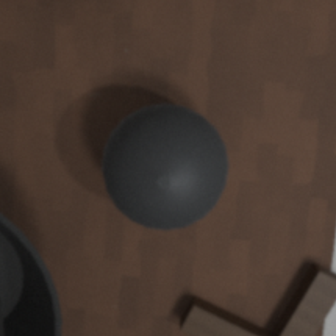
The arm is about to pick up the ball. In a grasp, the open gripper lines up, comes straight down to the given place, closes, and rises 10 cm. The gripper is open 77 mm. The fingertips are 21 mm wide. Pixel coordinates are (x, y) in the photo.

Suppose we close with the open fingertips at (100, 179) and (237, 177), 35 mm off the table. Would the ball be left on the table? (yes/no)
no
